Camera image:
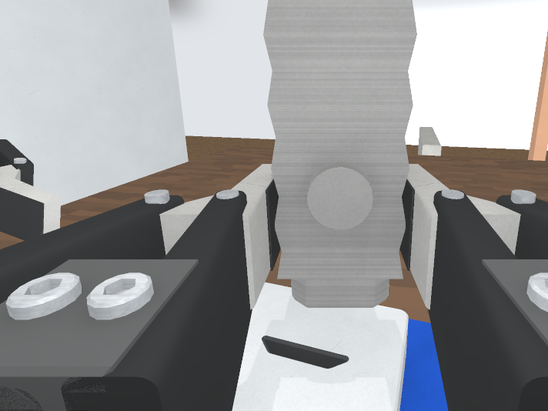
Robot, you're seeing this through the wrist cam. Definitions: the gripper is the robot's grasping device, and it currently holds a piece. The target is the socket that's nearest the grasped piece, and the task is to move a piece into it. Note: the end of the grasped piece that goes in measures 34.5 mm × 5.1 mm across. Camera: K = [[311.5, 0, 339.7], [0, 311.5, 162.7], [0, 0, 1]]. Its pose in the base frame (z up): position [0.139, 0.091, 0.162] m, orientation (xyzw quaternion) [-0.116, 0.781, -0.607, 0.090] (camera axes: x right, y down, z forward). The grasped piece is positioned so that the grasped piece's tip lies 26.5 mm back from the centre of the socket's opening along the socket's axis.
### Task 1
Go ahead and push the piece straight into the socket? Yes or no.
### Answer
No. Turn the piece 17 deg clockwise, as seen from its back end. Move the piece 14.6 mm to the left and 6.2 mm further from the camera. Then push it straight in.

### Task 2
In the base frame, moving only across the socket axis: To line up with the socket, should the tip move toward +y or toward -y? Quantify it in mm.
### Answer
0.5 mm -y

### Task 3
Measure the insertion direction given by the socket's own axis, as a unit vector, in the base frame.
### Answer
[0.00, 0.00, -1.00]

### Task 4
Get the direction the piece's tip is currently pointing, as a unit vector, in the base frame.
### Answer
[0.00, 0.00, -1.00]

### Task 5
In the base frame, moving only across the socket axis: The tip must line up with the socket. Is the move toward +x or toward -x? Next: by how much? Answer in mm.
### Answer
15.9 mm +x

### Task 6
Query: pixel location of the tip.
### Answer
[340, 303]

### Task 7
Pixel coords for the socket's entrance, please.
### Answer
[301, 352]

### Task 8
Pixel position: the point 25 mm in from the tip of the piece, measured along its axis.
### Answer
[340, 238]

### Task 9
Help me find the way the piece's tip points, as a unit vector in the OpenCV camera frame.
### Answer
[0.00, 0.97, 0.25]

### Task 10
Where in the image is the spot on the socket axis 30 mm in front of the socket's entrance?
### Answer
[298, 285]

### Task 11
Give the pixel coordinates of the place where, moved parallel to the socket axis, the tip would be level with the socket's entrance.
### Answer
[340, 364]

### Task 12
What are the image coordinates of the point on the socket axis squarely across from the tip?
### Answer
[299, 293]
